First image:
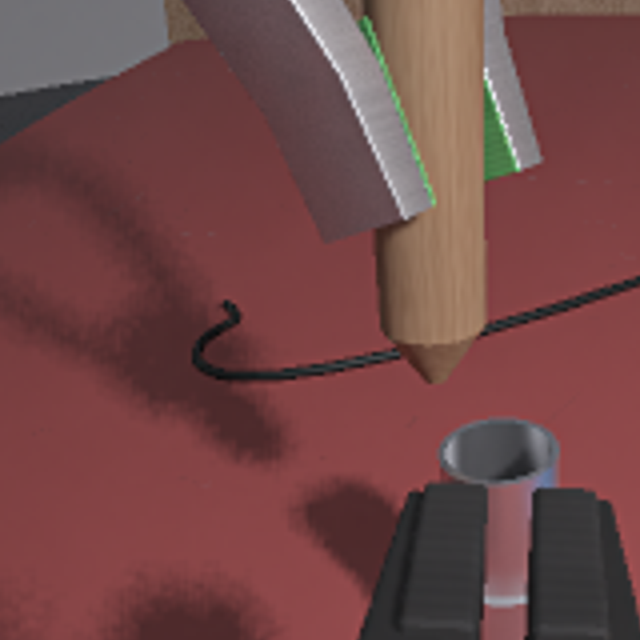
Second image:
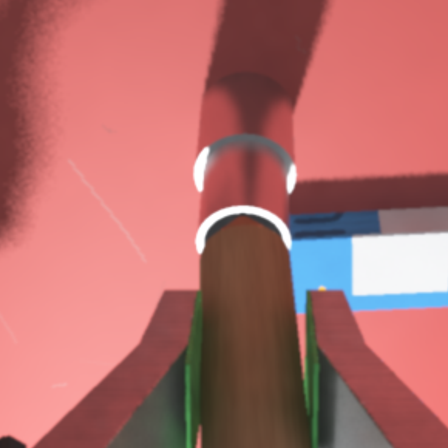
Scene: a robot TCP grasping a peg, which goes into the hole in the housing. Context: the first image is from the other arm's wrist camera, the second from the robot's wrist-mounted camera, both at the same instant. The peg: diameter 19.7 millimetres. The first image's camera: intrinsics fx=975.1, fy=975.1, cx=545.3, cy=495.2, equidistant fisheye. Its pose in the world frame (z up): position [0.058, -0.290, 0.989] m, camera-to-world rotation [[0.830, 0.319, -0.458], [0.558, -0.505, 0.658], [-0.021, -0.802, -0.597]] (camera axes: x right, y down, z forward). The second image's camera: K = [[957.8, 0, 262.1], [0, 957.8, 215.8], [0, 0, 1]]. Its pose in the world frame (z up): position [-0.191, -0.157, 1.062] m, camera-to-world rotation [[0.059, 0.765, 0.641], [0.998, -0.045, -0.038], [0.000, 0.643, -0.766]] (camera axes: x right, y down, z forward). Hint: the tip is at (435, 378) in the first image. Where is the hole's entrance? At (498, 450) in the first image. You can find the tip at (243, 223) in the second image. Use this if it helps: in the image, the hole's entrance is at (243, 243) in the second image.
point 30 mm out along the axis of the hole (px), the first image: (490, 305)
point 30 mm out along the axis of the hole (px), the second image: (241, 333)
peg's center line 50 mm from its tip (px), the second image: (252, 398)
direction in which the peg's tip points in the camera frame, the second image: [-0.05, -0.64, 0.76]
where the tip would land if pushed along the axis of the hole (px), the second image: (243, 194)
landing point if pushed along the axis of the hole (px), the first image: (439, 424)
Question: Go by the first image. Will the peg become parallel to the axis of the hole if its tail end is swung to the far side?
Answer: no
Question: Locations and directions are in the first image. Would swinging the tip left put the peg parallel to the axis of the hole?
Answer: no
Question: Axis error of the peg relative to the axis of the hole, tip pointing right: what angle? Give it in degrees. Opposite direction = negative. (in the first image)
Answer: -2
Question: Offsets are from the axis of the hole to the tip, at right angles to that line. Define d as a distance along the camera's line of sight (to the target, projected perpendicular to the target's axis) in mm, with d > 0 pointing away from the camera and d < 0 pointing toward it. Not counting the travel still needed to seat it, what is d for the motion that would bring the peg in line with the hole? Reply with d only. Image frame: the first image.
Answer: -10.6
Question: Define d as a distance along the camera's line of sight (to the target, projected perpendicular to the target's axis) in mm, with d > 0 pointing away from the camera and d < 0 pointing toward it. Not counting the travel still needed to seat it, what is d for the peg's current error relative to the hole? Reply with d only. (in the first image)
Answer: 10.6
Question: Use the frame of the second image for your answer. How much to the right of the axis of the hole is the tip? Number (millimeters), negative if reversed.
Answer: -0.3
